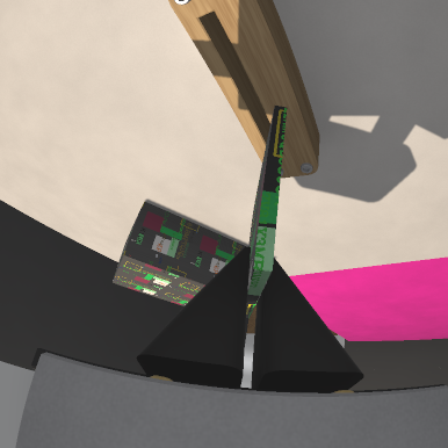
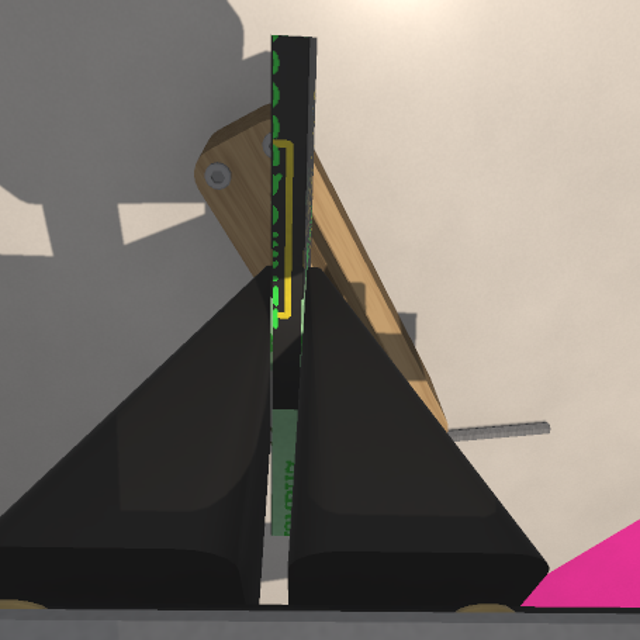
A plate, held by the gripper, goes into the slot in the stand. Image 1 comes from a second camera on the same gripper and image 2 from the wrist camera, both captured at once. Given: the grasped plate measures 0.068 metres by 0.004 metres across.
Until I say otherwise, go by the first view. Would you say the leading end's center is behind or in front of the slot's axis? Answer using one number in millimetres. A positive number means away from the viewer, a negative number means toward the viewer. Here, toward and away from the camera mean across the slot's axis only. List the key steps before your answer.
The first view: leading end at [265, 170], slot at [247, 93]
The second view: leading end at [302, 218], slot at [351, 311]
Let g be the gap along the axis, d the offset away from the first view's camera, and s the offset to the right in the first view
s ≈ 15.5 mm
In the first view it looks 27.1 mm out along the axis: 0.53 g + 0.84 d - 0.11 s = 27.1
In the second view it looks -21.2 mm out along the axis: 0.45 g - 0.84 d - 0.29 s = -21.2
Solving: g = 12.3 mm, d = 26.5 mm
Final answer: 26.5
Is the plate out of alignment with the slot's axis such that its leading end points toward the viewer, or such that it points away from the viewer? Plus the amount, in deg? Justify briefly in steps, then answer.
If it were straight, the plate would be seen about 47° from end-on
It's seen about 50° from end-on
Its rear end leans 50 - 47 = 3° away from the viewer, so its leading end points toward the viewer
Final answer: 3 degrees toward
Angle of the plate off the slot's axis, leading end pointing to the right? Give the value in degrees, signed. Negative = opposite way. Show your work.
Leading end at [265, 170]
50 mm back along its center line: [252, 286]
If it were straight, that would be at [243, 282]
The difference has a component of 9.6 px to the right
At about 3.0 px/mm, that's 9.6 / 3.0 = 3.2 mm
Its rear end leans asin(3.2 / 50) = 4° that way, so its leading end points to the left
Final answer: -4
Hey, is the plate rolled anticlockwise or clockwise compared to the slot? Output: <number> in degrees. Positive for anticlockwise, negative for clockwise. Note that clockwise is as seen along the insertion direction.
-29
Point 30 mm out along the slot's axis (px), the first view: [227, 142]
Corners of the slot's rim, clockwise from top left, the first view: [197, 18], [213, 11], [284, 155], [272, 157]
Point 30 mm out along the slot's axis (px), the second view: [364, 376]
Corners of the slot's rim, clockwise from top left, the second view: [271, 194], [294, 182], [415, 407], [396, 415]
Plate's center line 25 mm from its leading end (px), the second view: [297, 256]
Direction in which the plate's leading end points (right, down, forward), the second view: [-0.04, -0.44, 0.90]
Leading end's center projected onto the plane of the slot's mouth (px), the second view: [301, 200]
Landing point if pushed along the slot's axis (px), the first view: [270, 150]
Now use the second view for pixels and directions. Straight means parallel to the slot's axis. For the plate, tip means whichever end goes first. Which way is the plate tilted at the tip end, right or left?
Right
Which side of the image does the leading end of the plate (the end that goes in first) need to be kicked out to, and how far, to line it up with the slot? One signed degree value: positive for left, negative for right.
3°
